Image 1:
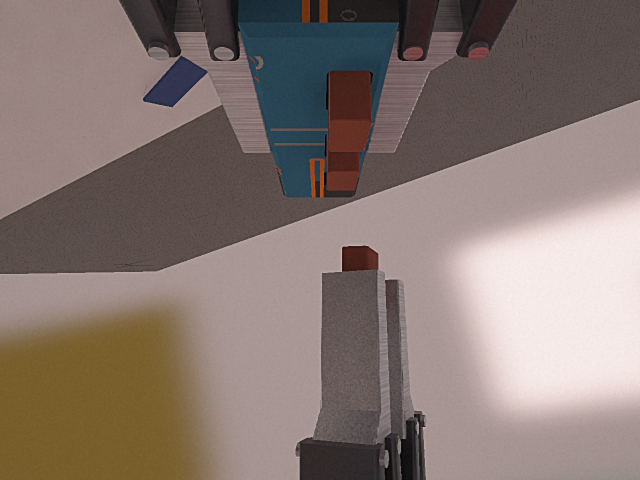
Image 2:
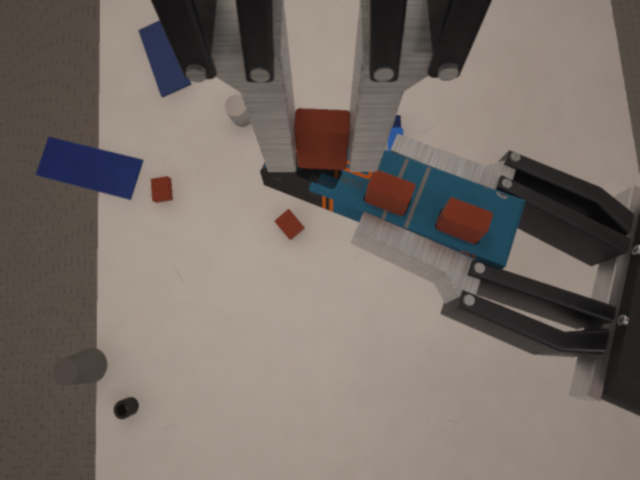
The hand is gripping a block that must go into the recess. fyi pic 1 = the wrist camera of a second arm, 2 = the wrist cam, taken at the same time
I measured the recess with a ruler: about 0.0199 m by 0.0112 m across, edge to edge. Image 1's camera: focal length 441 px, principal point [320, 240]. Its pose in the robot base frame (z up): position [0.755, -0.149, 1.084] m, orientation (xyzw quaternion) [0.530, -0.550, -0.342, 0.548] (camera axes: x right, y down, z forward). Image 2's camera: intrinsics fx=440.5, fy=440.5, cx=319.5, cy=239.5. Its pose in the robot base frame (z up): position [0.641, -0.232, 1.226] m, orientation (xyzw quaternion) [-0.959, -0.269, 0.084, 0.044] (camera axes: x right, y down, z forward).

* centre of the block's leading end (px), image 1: [360, 250]
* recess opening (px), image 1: [337, 179]
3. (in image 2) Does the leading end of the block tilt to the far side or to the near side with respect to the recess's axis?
near side
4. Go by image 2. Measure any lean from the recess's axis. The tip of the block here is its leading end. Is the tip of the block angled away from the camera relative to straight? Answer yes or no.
no
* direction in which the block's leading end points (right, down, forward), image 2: [0.02, 0.37, 0.93]
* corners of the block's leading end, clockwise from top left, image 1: [341, 246], [367, 245], [379, 253], [354, 254]
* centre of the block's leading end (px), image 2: [322, 158]
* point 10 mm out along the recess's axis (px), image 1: [337, 203]
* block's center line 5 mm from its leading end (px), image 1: [360, 263]
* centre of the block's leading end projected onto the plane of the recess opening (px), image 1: [359, 175]
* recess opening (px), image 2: [318, 172]
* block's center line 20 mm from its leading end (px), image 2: [322, 126]
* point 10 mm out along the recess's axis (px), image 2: [318, 161]
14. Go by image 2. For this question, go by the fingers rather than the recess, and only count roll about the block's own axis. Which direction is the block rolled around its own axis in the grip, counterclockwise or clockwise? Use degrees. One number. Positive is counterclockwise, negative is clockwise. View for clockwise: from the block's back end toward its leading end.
-3.5
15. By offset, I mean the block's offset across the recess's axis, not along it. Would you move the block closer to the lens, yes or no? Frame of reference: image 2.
No
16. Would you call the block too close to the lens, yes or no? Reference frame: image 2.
Yes
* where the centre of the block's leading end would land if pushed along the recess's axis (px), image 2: [323, 192]
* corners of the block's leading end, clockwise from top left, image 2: [299, 145], [347, 148], [346, 170], [297, 168]
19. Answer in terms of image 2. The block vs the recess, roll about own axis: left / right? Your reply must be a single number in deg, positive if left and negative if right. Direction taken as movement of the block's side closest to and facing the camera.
-19.8
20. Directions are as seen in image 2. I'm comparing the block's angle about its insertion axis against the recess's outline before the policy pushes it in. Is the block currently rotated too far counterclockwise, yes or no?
Yes.
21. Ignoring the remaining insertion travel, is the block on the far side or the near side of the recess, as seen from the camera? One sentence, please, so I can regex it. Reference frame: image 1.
It is on the near side.
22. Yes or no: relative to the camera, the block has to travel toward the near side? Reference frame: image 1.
No
